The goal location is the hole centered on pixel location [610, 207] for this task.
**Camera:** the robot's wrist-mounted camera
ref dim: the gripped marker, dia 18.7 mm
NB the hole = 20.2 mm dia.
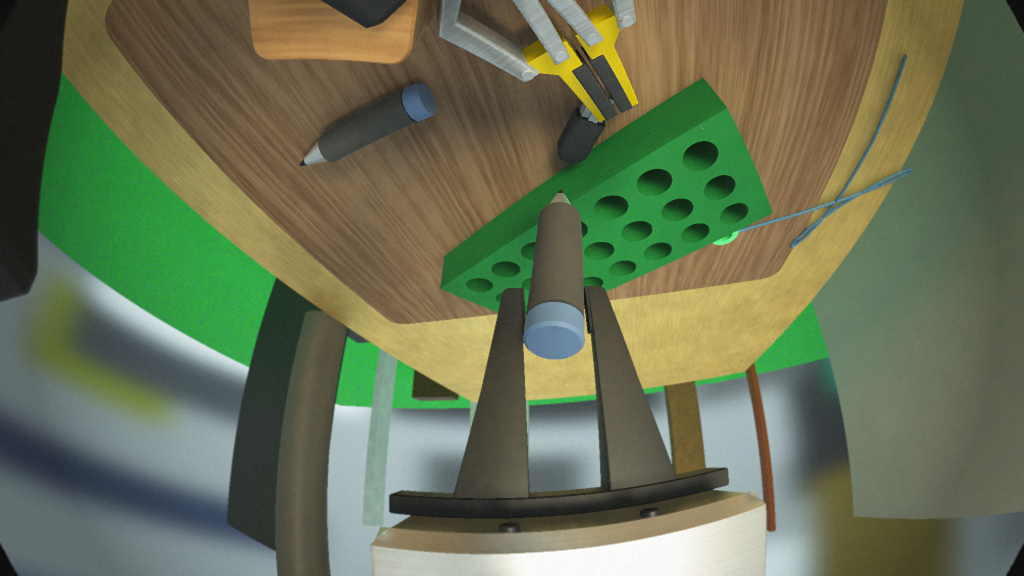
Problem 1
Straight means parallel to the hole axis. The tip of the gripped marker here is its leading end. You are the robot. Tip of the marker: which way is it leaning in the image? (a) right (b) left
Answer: a

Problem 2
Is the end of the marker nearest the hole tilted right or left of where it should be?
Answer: right

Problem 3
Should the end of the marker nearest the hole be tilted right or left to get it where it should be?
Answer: left

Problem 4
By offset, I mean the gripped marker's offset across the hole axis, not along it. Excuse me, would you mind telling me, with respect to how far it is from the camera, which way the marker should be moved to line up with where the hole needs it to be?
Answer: Farther from the camera

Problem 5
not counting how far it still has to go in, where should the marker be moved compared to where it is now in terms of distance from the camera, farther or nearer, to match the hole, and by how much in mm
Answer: farther, 25 mm

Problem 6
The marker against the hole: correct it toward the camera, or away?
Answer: away

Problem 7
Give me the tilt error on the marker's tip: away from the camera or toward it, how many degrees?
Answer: Away from the camera, 17°

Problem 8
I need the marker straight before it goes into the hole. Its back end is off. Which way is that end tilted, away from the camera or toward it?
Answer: Toward the camera.

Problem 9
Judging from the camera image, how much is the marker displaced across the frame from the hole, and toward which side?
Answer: 25 mm toward the left

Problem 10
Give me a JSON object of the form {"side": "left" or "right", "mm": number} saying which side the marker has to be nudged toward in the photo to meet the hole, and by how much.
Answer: {"side": "right", "mm": 25}
